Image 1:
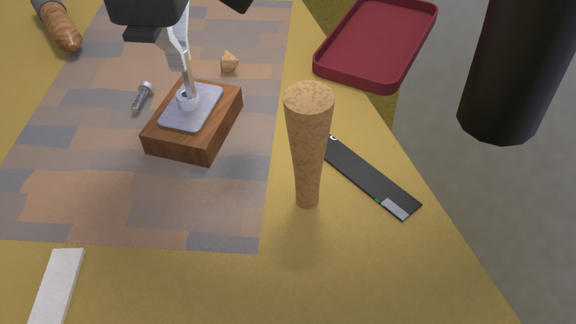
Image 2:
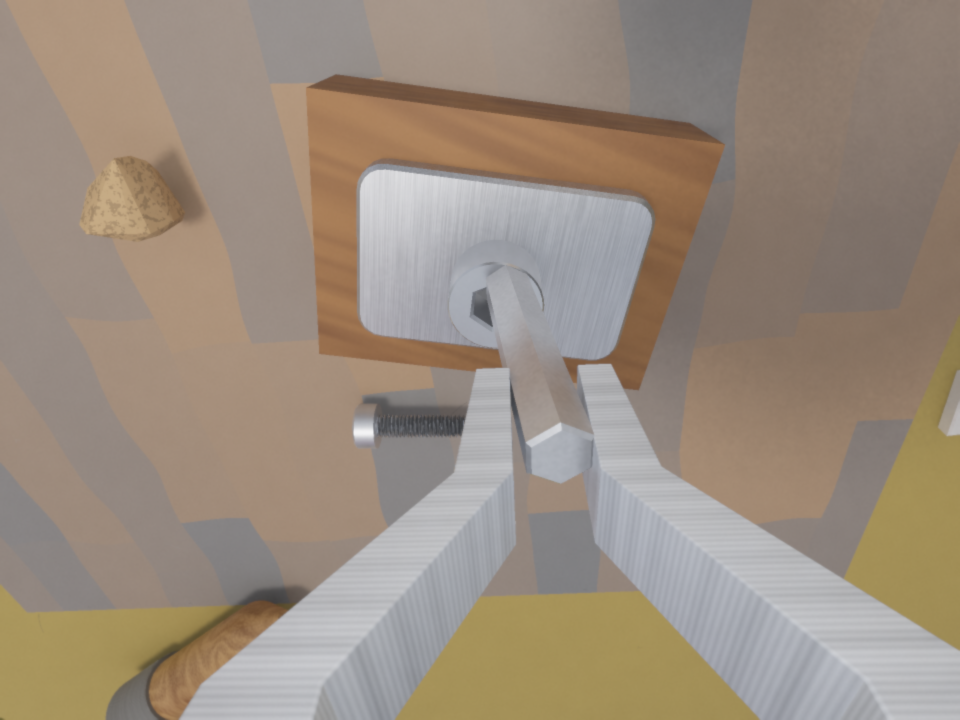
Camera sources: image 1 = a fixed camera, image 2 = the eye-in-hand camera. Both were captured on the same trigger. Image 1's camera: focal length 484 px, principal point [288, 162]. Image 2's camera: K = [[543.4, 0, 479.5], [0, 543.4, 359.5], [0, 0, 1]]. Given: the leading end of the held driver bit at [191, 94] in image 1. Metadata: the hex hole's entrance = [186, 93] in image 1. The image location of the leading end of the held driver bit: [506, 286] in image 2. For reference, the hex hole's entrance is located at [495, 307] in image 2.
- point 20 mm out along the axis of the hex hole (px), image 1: [182, 76]
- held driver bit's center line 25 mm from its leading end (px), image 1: [187, 75]
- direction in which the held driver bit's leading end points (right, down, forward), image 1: [-0.01, 0.58, 0.82]
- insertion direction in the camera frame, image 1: [0.02, 0.66, 0.75]
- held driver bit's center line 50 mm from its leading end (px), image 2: [554, 435]
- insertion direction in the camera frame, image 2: [0.02, -0.55, 0.84]
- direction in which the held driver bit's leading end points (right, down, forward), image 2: [-0.08, -0.50, 0.86]
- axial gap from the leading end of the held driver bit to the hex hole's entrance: 0.6 mm
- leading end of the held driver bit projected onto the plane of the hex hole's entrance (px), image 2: [506, 284]
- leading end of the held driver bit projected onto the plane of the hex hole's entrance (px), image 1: [191, 95]
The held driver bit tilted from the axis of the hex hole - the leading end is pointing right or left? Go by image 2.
left
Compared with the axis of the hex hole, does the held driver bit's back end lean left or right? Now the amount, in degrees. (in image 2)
right, 6.2°
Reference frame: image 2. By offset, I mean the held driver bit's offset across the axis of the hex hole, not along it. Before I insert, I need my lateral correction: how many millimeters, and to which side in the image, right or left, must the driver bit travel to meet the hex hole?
2.4 mm, left
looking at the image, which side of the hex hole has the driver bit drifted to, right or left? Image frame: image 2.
right
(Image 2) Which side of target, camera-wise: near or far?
Near.
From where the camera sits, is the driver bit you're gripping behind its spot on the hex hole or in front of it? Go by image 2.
In front
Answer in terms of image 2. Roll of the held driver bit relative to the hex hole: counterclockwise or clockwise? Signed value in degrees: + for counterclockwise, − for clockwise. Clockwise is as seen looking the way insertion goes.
10.6
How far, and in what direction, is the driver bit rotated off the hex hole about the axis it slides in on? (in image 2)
10.6 degrees counterclockwise
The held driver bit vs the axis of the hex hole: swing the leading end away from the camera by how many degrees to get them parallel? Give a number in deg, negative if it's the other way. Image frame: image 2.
-2.9
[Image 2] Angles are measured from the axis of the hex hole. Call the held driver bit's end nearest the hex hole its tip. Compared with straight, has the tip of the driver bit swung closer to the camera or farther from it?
farther
